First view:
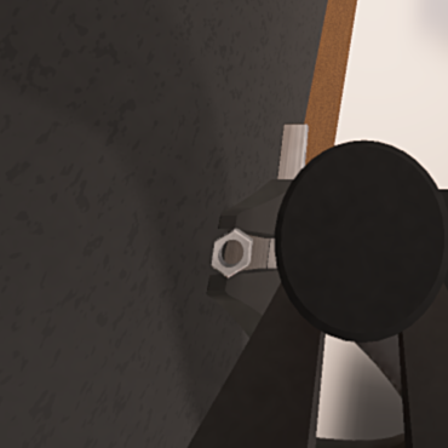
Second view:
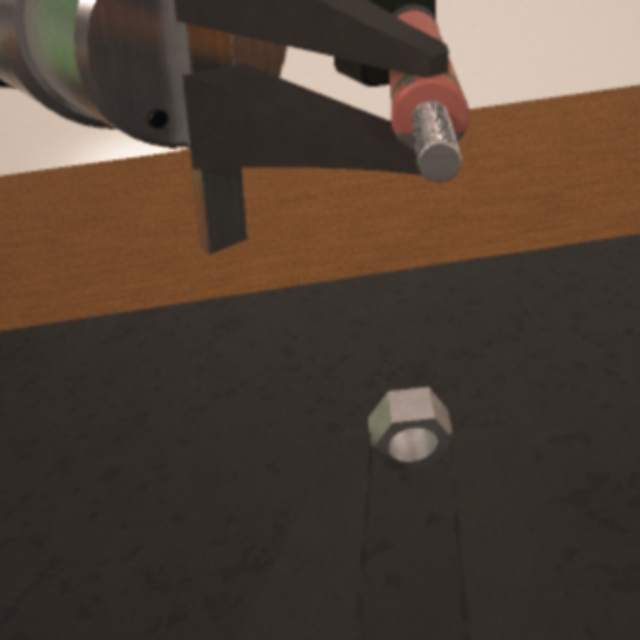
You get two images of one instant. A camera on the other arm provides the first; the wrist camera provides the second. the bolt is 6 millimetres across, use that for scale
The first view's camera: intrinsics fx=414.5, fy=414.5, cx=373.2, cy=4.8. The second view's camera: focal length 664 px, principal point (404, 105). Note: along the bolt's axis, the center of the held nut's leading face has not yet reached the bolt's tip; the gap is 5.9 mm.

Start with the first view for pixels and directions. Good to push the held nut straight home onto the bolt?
No. Swing the held nut's rear end 8° right and 6° down in the image, pivoting on its leading end. Move the held nut 0.035 m right and 0.004 m up in the image. Then slide it straight on.
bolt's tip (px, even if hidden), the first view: (363, 234)
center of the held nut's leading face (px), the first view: (230, 253)
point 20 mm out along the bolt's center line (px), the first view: (363, 235)
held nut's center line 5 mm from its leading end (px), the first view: (233, 250)
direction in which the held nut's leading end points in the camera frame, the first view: [0.17, -0.39, -0.91]
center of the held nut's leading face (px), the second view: (407, 412)
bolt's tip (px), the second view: (439, 162)
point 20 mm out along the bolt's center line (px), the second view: (455, 238)
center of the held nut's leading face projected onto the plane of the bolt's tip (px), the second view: (406, 382)
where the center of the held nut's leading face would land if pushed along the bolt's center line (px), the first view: (224, 254)

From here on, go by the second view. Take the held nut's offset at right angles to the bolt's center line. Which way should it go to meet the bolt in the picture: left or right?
Right

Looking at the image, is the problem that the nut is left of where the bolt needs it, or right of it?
It's left of it.
